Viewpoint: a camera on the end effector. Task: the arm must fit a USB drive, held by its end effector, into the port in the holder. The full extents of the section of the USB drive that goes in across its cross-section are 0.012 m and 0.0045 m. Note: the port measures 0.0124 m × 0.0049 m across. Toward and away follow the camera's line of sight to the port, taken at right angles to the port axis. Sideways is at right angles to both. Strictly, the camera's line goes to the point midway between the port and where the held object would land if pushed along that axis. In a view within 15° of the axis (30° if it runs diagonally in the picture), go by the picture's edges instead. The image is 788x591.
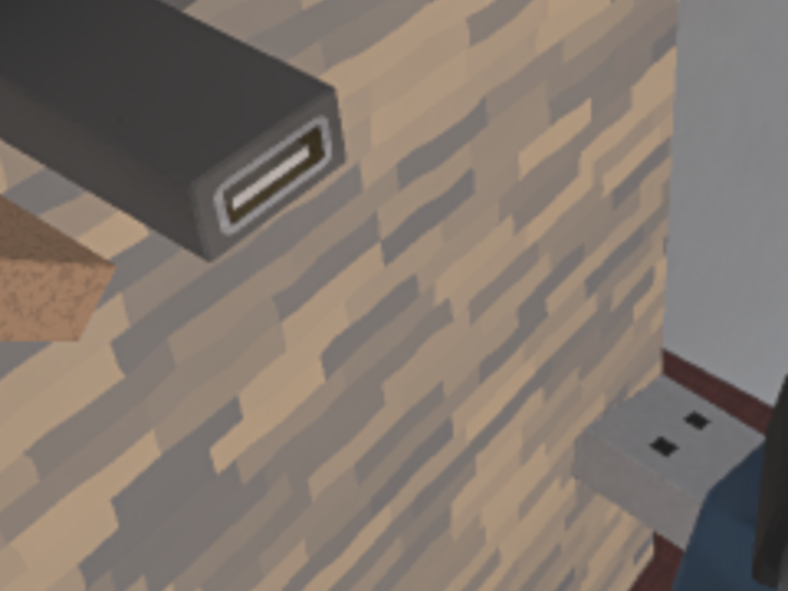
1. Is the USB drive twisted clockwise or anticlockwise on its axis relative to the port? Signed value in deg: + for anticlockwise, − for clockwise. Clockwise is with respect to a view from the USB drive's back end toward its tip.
-24.1
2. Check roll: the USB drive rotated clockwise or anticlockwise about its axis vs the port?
clockwise
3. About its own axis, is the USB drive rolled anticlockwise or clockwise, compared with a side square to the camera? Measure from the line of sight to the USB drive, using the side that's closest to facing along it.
anticlockwise
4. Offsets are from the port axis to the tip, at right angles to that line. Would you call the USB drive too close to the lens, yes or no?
Yes
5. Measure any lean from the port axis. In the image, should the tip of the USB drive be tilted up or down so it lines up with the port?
down
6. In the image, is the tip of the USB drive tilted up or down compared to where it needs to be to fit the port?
up
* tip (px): (616, 421)
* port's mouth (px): (275, 173)
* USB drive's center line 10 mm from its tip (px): (716, 484)
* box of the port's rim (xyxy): [221, 122, 325, 227]
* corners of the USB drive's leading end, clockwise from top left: (582, 427), (662, 372), (647, 416), (566, 475)
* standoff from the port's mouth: 48.4 mm
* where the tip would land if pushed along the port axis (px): (204, 189)
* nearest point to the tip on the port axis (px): (669, 386)
